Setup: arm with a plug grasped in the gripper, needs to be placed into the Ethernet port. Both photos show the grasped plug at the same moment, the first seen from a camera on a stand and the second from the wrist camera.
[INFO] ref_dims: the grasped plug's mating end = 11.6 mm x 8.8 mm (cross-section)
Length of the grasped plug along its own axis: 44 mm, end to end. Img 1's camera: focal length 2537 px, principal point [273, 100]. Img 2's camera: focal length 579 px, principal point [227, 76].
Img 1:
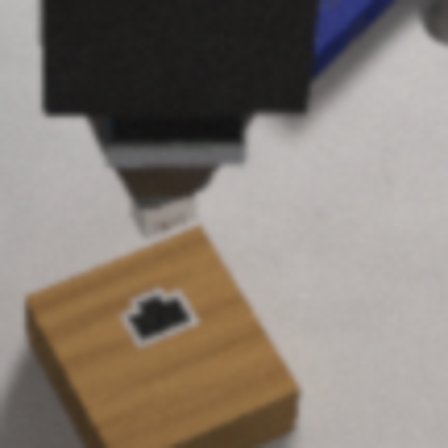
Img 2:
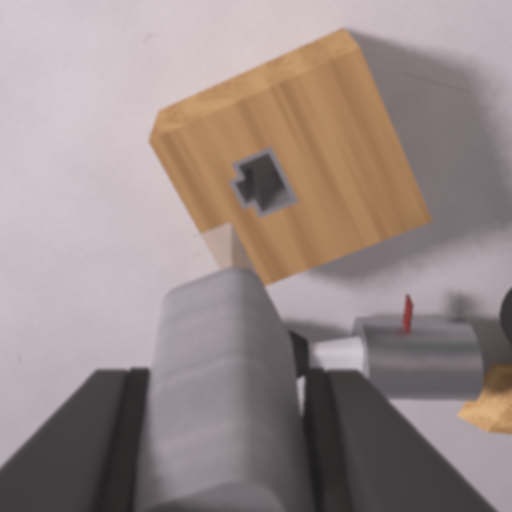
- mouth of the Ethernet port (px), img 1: [159, 318]
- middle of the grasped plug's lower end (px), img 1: [163, 217]
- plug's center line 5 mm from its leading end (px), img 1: [163, 203]
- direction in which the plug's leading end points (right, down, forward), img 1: [-0.04, 0.60, 0.80]
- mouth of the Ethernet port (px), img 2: [265, 183]
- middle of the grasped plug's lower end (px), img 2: [227, 256]
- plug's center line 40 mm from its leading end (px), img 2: [227, 507]
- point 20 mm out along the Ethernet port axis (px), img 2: [271, 238]
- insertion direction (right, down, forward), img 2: [0.01, -0.31, 0.95]
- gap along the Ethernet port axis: 25.7 mm
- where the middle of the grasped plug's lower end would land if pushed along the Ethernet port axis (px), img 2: [228, 180]
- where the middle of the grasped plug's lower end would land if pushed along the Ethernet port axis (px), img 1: [161, 287]
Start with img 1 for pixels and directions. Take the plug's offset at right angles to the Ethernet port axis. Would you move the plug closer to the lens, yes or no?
Yes
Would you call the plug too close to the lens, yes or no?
No
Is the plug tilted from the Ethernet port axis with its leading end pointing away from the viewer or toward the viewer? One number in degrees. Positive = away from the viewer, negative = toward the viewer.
0.4
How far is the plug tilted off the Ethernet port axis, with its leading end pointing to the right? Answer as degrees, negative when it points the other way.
0.5
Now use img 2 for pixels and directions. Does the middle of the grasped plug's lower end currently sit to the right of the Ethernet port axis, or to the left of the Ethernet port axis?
left
